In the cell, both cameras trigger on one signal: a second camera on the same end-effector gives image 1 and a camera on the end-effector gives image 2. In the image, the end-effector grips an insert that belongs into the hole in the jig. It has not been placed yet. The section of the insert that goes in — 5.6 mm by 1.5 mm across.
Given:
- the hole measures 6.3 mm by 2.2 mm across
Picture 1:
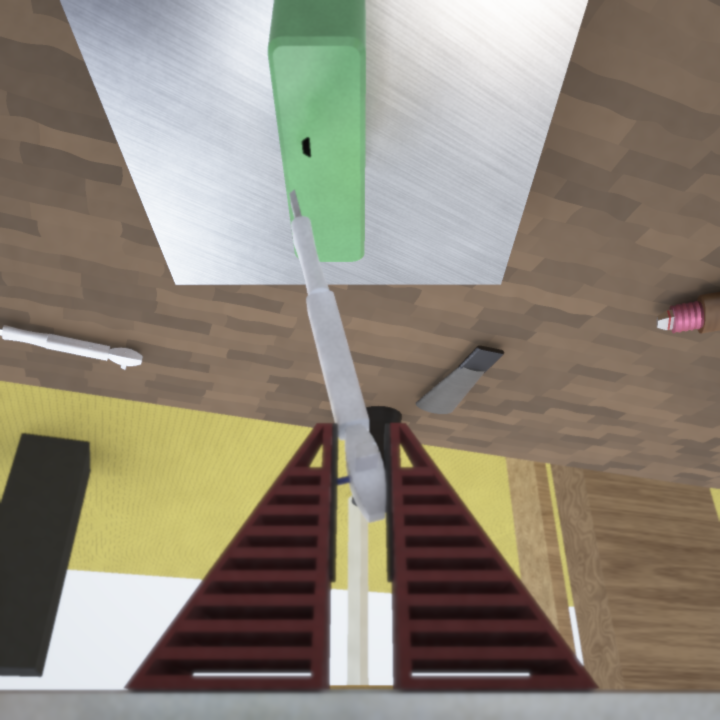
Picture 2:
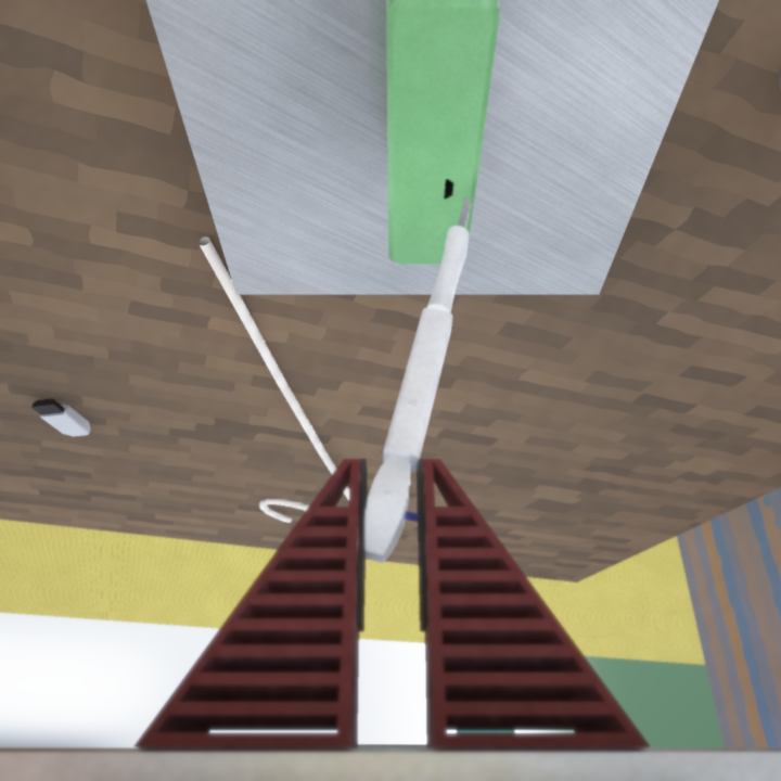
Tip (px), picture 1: (292, 198)
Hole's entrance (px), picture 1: (306, 147)
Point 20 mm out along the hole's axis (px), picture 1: (302, 205)
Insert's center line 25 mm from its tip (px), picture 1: (313, 275)
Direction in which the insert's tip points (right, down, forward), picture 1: [-0.24, -0.83, 0.50]
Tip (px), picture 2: (467, 206)
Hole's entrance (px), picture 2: (448, 189)
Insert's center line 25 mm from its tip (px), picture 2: (445, 290)
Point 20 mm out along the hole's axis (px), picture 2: (452, 251)
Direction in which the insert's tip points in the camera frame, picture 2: [0.24, -0.83, 0.50]
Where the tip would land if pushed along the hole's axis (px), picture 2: (464, 170)
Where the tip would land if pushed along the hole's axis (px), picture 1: (295, 165)
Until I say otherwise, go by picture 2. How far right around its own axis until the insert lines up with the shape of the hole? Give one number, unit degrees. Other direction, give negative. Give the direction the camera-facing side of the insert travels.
0
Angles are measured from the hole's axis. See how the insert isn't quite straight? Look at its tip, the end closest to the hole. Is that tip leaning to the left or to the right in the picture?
Right
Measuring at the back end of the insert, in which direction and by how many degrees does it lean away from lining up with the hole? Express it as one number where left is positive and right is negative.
+14°
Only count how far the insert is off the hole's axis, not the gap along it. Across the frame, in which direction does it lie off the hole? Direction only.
right
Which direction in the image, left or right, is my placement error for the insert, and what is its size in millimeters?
Right, 3.9 mm
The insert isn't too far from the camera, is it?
No, it isn't.
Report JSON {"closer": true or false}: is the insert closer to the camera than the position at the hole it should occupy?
{"closer": true}
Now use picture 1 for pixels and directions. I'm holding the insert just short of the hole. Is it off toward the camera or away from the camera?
It's off away from the camera.
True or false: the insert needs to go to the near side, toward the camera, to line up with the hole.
True
